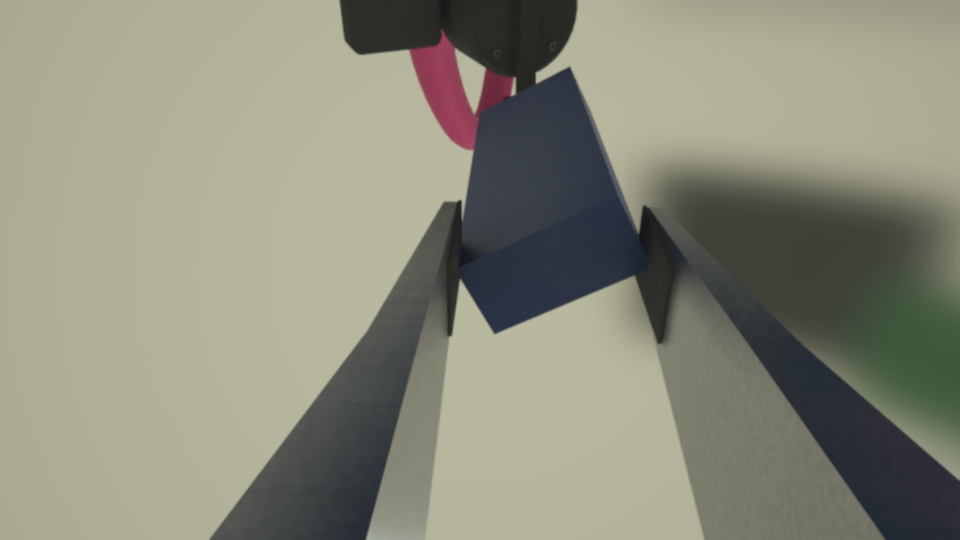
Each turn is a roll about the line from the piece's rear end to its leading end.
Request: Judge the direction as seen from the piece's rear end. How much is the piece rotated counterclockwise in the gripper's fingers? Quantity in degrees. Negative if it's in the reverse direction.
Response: 29
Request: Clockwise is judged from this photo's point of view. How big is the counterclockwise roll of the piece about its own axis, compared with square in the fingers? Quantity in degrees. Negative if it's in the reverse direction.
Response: 29
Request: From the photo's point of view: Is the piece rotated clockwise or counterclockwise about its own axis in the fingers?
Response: counterclockwise
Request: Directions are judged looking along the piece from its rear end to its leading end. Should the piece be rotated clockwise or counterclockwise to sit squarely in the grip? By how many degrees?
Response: clockwise, 29 deg
